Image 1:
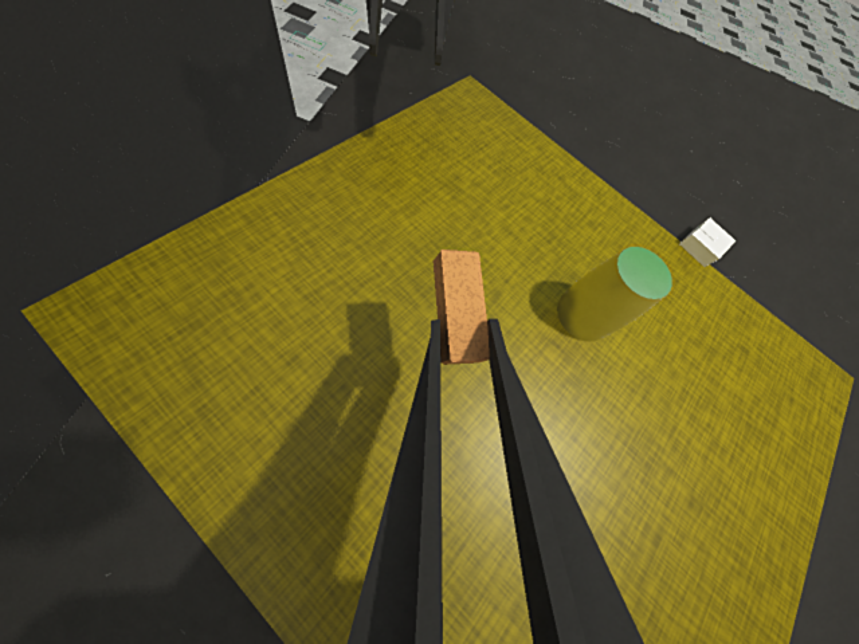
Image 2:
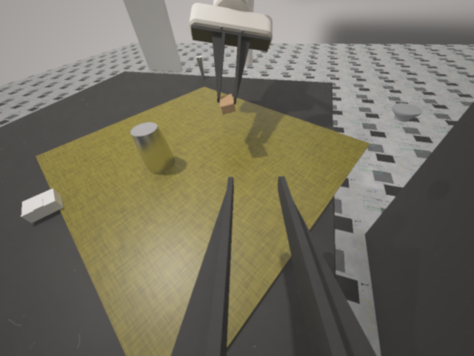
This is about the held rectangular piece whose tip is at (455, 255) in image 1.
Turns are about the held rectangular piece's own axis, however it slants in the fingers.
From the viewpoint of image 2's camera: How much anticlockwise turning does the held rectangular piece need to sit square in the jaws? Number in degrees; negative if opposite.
-19.6
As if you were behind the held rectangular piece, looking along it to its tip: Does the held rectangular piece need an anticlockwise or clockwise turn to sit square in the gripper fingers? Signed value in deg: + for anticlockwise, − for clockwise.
+19.6
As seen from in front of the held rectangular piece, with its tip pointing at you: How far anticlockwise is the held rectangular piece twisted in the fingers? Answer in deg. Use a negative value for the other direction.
+19.6
